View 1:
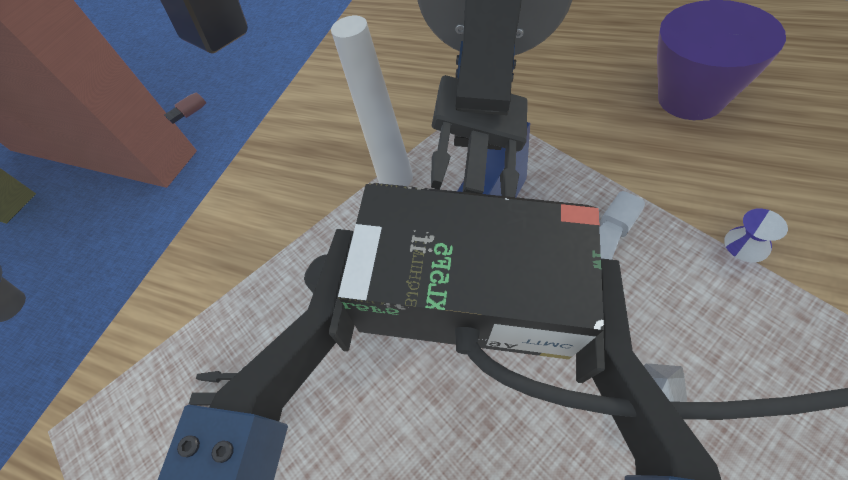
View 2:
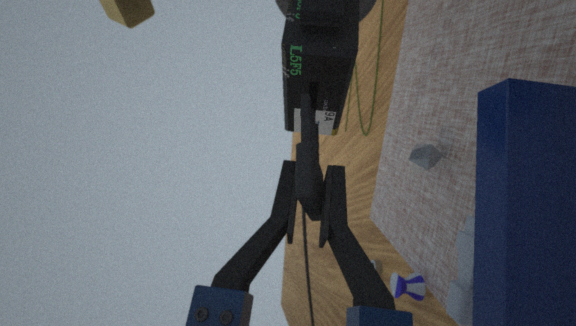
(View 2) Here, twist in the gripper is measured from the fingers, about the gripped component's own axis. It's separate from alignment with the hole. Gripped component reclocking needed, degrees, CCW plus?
-13°
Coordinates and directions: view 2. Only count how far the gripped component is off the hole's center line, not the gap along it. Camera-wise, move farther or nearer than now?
Farther
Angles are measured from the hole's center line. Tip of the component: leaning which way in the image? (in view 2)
Left
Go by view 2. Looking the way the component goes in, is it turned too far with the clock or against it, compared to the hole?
Against it
